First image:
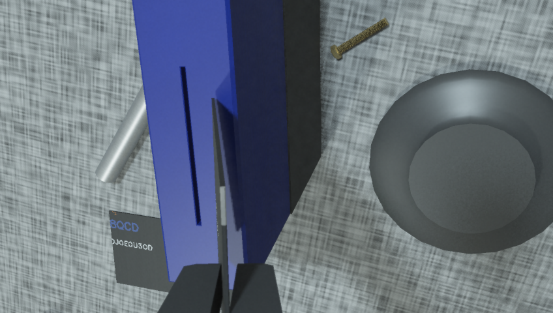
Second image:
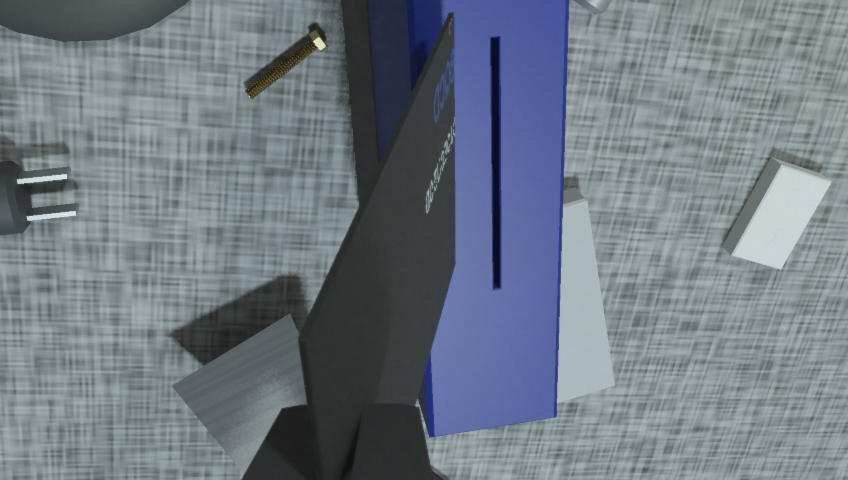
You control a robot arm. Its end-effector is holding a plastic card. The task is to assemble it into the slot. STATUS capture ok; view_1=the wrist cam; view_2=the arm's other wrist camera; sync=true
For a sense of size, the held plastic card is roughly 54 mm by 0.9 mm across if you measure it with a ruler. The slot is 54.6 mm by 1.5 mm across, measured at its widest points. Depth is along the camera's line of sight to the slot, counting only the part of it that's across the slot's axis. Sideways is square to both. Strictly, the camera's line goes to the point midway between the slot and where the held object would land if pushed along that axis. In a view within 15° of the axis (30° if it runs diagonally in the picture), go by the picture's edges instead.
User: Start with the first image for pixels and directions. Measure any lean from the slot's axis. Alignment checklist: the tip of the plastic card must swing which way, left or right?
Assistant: right
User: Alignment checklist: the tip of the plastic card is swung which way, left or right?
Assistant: left
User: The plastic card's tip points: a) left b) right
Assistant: a
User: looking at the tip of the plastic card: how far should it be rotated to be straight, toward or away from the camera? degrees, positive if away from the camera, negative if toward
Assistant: -21°
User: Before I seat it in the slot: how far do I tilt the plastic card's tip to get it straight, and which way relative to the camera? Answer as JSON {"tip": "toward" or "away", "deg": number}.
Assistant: {"tip": "toward", "deg": 21}
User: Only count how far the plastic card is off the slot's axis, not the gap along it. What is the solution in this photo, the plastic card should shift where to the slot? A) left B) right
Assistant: A
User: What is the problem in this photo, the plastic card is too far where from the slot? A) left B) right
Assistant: B
